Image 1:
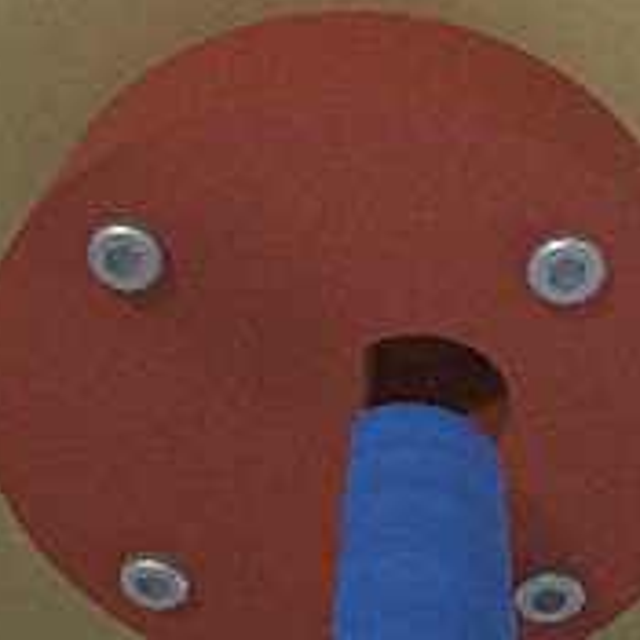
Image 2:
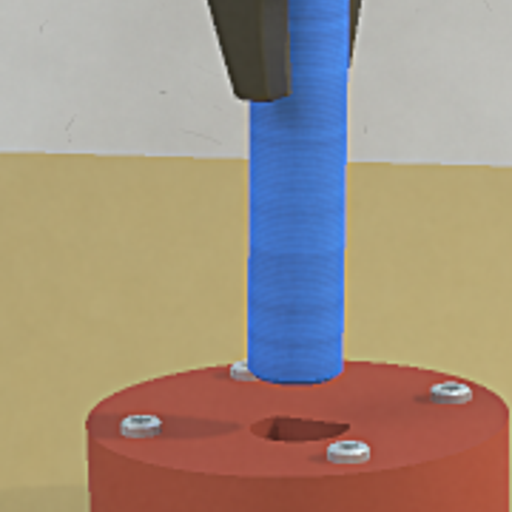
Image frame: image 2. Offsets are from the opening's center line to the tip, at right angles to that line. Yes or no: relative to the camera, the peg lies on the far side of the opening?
Yes
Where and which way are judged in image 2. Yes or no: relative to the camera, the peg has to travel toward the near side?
Yes
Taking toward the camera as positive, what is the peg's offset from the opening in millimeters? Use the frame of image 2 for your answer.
-1.0 mm
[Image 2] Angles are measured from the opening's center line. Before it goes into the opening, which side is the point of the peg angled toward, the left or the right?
It's angled toward the left.
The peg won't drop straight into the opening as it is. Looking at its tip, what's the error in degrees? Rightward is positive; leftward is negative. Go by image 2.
-2.1°
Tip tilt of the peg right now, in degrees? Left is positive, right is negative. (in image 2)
+2.1°
